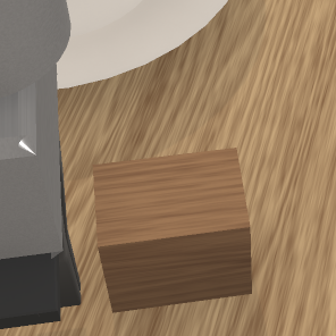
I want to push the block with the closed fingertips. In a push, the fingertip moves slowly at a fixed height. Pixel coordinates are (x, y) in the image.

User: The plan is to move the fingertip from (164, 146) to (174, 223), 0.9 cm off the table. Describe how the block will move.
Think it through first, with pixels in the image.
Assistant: In the image, it goes mostly down.
The center of mass is at (174, 230). Projected to the push's height, it's at (176, 248).
The push's line passes through the center of mass.
Pushing down, through the center of mass, slides it with almost no turn.
Answer: It slides along with almost no turn.
